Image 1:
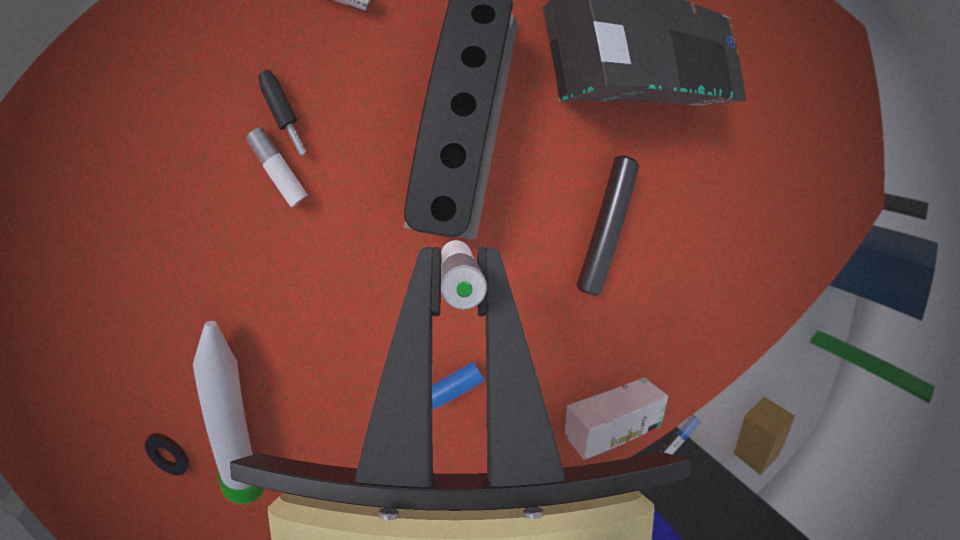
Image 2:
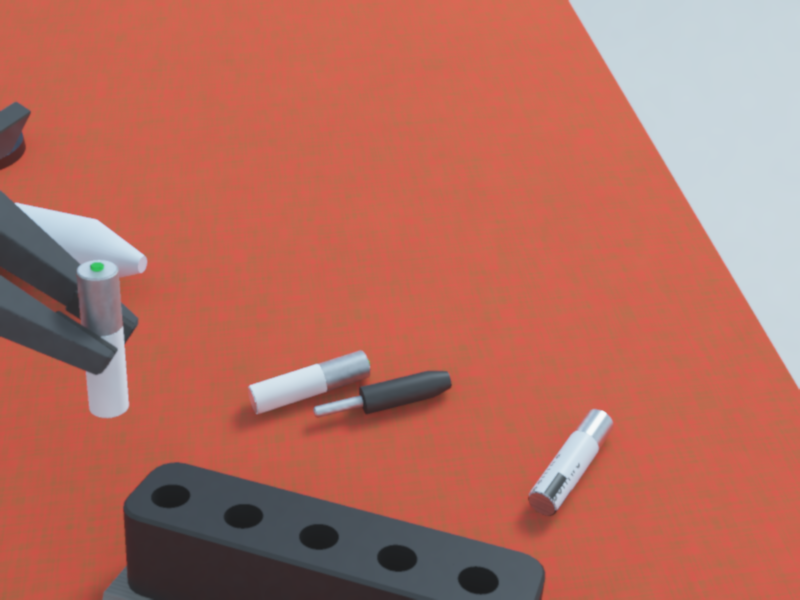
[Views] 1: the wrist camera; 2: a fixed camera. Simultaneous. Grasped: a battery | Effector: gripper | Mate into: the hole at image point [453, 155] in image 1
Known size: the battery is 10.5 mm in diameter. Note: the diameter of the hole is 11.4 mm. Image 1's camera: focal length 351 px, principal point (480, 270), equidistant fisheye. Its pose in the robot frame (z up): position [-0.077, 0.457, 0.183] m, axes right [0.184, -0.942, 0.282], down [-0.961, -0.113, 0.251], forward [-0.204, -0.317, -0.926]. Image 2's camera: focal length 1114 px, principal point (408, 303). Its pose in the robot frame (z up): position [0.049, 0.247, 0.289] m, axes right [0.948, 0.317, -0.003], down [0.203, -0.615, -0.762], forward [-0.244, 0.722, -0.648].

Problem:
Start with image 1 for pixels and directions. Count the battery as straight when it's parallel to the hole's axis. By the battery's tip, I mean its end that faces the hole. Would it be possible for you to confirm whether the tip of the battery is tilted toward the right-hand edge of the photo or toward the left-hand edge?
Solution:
It is tilted toward the left-hand edge.

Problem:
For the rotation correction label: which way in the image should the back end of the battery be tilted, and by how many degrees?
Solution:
Left, 3°

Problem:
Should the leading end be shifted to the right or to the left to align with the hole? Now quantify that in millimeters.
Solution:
Left, 1.3 mm

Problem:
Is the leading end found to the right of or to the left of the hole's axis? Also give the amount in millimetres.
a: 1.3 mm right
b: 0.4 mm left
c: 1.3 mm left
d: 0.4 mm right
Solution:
a

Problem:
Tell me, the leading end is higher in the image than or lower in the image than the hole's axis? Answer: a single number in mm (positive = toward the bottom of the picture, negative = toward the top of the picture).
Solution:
37.9
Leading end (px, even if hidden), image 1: (455, 255)
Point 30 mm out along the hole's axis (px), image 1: (451, 146)
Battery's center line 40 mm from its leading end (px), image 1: (463, 284)
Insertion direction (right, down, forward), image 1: [-0.06, -0.22, 0.97]
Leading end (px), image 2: (109, 407)
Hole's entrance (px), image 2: (243, 516)
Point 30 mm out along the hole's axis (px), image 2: (243, 429)
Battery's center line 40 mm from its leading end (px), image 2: (98, 282)
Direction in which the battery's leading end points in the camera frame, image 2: [-0.07, 0.86, 0.51]
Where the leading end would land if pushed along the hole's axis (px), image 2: (115, 500)
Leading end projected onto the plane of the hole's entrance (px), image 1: (456, 242)

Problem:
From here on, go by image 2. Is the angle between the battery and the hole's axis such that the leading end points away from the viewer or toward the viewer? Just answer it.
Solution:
Away

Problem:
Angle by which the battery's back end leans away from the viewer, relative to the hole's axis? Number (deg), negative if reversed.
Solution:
-3
